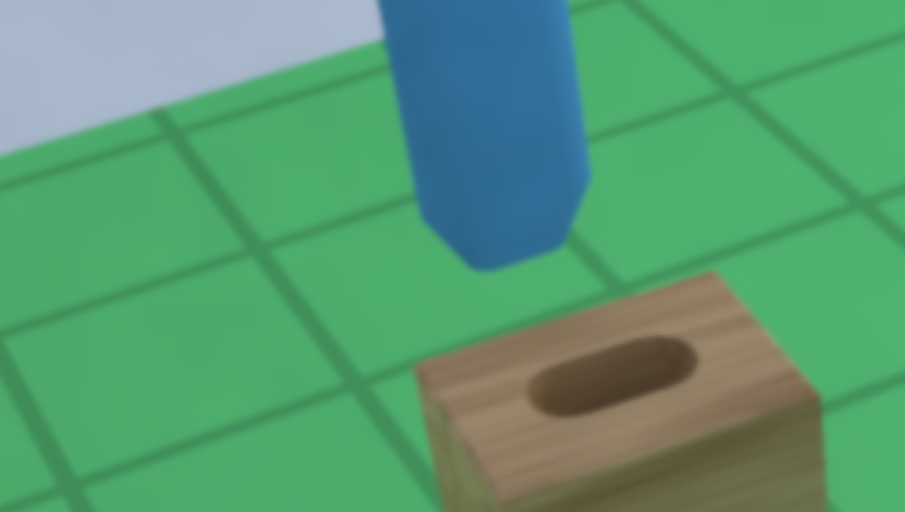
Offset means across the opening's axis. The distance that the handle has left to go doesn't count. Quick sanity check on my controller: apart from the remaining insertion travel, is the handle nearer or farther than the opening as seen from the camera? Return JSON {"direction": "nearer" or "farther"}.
{"direction": "nearer"}
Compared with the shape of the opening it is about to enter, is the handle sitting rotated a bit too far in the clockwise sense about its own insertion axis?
No
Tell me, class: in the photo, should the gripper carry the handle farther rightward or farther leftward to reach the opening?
It should carry it farther rightward.
